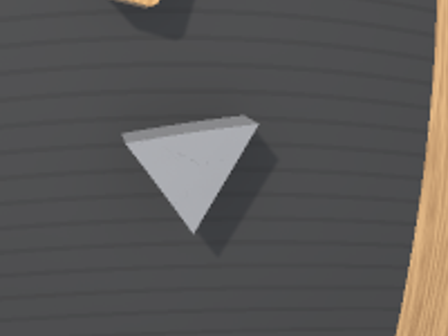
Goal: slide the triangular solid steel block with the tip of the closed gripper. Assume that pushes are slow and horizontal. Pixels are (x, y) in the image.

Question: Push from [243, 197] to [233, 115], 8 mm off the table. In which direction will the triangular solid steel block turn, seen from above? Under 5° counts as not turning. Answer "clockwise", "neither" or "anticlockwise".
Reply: anticlockwise
